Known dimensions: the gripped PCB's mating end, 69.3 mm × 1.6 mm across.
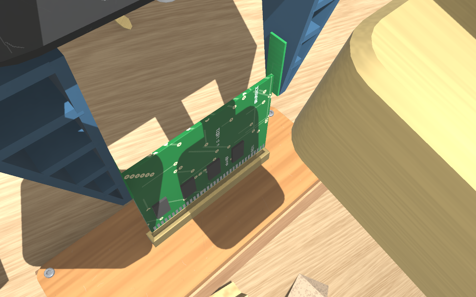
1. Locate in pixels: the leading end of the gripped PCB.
(211,185)

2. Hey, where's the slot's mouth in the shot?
(212,189)

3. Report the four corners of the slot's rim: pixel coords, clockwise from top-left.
(152,232), (261,149), (263,152), (155,235)

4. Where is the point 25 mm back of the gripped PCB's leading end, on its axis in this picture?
(208,158)

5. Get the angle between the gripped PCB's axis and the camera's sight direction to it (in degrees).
27

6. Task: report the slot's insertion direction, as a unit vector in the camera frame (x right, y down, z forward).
[-0.01, 0.54, 0.84]

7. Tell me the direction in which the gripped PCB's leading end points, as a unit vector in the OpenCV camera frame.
[-0.01, 0.54, 0.84]

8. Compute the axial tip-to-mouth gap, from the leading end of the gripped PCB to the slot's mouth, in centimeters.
0.4

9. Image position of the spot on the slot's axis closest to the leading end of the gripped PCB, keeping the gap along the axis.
(211,185)

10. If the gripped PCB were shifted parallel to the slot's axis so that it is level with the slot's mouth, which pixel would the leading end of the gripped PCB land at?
(212,189)

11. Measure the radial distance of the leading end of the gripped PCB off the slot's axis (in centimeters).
0.0
